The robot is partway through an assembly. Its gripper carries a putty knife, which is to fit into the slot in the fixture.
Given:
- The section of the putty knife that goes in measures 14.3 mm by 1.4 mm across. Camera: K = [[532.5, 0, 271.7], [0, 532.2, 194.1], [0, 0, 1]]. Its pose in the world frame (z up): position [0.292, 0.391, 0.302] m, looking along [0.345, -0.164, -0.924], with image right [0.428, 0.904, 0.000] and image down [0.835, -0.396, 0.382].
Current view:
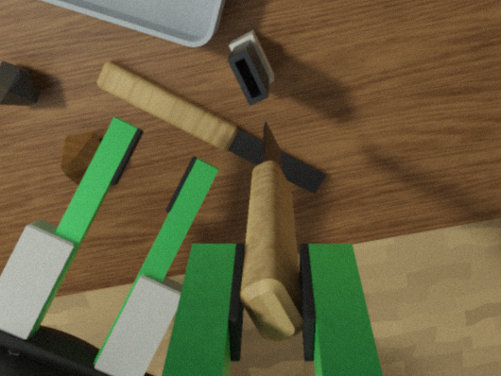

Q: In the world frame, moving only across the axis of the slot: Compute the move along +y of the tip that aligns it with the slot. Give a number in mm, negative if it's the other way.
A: 1.1

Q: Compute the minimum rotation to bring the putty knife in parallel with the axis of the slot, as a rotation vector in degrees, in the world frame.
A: [0, 0, 0]

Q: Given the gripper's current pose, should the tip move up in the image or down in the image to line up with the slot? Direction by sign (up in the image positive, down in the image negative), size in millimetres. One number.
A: 24.8

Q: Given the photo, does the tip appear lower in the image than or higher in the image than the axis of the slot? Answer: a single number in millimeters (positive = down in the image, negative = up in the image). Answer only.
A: 24.8

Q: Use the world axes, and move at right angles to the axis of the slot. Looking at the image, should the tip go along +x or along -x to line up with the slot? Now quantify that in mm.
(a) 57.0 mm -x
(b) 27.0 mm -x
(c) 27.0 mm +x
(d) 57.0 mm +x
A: b

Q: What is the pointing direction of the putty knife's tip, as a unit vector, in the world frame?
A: [0.00, 0.00, -1.00]

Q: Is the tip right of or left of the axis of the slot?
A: Right

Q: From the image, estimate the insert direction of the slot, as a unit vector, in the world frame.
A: [0.00, 0.00, -1.00]

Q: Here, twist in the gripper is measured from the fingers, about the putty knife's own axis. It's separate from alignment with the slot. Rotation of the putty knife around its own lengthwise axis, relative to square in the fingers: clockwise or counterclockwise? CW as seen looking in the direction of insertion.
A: Counterclockwise

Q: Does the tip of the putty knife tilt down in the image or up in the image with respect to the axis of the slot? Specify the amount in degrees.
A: 0.0°
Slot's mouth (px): (248, 78)
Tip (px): (272, 134)
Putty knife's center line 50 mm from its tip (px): (272, 172)
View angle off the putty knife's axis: 16.0°
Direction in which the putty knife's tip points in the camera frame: [0.00, -0.38, 0.92]

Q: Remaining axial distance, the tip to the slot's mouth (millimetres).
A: Unclear when looking along the axis: roughly 0 to 17 mm. A look from the side would help.
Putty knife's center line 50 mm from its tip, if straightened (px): (272, 172)
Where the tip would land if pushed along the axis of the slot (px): (272, 133)
